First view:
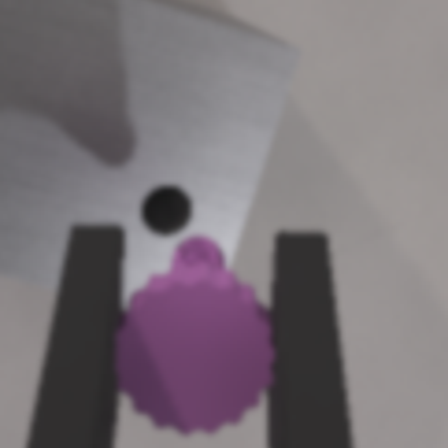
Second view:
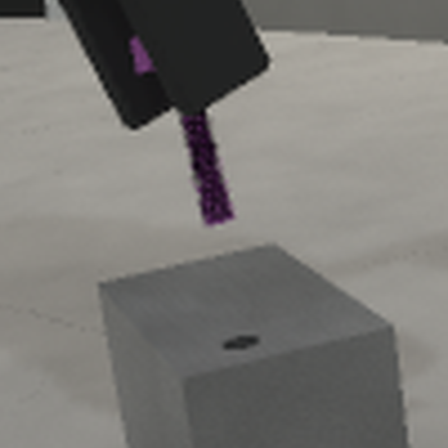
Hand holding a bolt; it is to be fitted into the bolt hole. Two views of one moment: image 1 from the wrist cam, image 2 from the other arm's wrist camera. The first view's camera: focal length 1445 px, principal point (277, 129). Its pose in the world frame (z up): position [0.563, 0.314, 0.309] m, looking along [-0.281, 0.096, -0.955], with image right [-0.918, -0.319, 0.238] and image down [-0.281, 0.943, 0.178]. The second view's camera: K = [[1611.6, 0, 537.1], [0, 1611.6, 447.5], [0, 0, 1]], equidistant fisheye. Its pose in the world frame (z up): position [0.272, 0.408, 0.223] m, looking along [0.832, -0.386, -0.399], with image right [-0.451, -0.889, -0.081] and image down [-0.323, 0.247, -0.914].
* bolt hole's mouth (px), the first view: (166, 210)
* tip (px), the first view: (198, 260)
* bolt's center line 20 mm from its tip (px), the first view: (196, 314)
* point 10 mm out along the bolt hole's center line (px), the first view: (180, 230)
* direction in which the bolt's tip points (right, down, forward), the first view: [-0.04, -0.18, 0.98]
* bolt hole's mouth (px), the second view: (241, 342)
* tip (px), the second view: (220, 222)
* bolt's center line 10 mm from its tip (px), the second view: (205, 163)
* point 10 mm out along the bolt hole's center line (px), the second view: (232, 286)
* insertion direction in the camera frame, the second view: [0.08, 0.91, 0.40]
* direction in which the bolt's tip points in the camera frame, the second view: [0.21, 0.94, 0.26]
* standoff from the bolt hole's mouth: 21.2 mm
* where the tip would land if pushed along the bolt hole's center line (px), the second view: (238, 343)
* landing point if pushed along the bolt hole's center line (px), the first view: (166, 214)
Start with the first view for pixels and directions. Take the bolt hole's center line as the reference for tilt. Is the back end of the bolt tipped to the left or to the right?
left
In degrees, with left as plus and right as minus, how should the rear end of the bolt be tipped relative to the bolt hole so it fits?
-11°
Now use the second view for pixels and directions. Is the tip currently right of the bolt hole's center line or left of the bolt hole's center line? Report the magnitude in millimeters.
0.5 mm left
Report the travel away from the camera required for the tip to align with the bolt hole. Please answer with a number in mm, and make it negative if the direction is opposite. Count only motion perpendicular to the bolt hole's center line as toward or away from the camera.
0.3
